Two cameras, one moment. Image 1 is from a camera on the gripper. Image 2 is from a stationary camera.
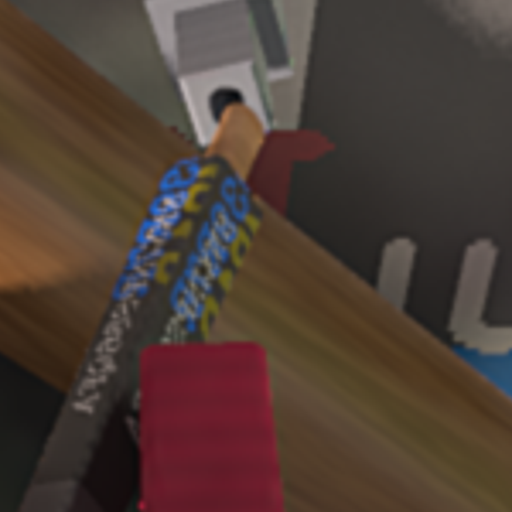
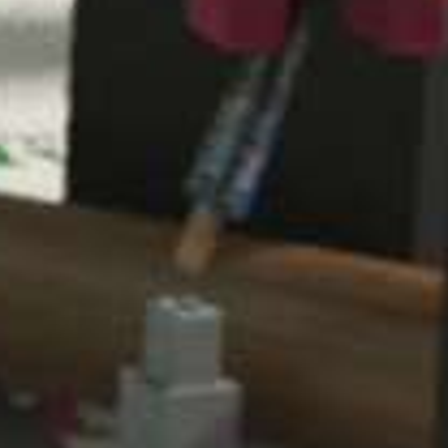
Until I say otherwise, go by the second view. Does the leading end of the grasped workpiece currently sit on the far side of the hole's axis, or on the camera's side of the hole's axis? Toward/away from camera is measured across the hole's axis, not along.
Camera's side
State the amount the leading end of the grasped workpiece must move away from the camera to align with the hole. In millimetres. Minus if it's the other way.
3
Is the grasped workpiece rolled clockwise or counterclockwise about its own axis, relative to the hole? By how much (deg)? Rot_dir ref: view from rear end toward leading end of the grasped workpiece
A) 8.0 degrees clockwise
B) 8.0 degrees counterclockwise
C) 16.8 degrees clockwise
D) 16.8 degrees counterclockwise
D
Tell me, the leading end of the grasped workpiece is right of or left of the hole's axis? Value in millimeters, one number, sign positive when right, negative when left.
0
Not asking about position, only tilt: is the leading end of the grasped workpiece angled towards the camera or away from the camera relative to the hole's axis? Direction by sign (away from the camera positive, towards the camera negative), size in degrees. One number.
-9.8
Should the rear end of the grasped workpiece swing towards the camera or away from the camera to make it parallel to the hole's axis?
Towards
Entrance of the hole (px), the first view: (227, 106)
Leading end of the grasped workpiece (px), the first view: (245, 121)
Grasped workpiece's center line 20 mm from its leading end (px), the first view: (165, 302)
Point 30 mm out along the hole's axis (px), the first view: (256, 377)
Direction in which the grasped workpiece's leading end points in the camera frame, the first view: [0.33, -0.63, 0.70]
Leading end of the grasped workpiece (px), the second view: (186, 268)
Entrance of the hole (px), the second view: (184, 305)
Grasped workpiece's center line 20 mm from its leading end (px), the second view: (247, 119)
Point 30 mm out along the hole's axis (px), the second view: (198, 70)
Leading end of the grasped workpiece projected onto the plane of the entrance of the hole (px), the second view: (183, 311)
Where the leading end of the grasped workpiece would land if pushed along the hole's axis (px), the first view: (240, 78)
